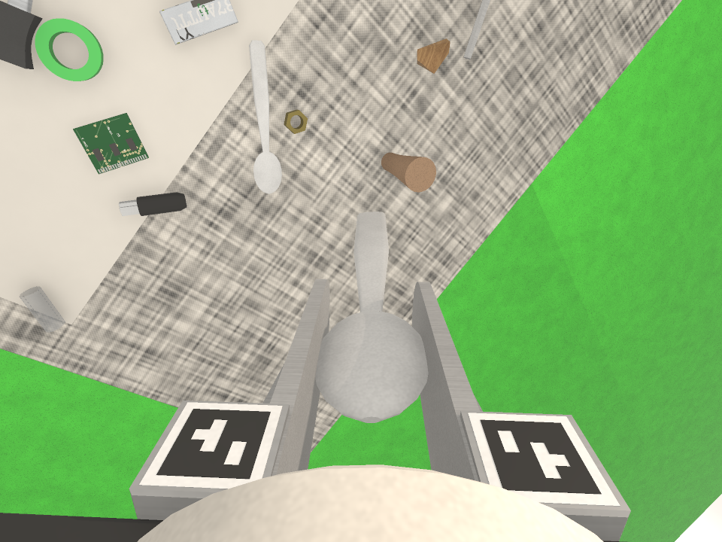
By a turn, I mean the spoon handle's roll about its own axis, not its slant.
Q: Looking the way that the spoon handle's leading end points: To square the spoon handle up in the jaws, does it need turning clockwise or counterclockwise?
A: clockwise

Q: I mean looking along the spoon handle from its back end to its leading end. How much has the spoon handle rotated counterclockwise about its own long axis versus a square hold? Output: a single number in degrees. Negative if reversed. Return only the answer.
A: 5

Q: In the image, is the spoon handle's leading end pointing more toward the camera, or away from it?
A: away

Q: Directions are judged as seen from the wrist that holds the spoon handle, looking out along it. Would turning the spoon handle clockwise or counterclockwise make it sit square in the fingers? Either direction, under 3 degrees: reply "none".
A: clockwise
